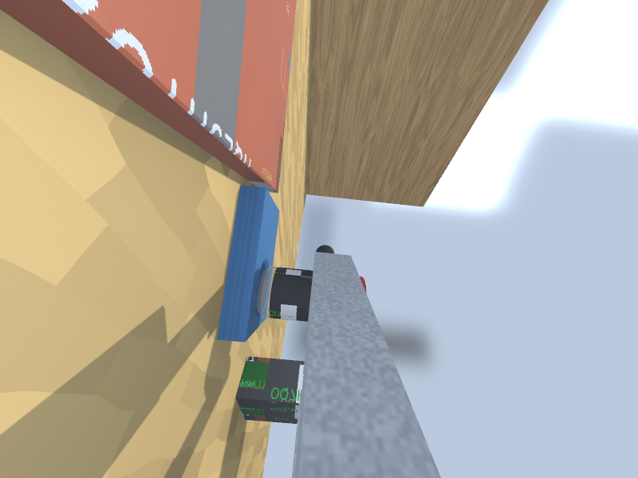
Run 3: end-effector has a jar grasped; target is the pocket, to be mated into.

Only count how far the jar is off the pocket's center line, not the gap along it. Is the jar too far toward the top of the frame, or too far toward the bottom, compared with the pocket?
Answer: Too far toward the bottom
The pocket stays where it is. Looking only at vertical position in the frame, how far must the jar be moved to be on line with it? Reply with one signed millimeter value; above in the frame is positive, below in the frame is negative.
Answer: +2.1 mm
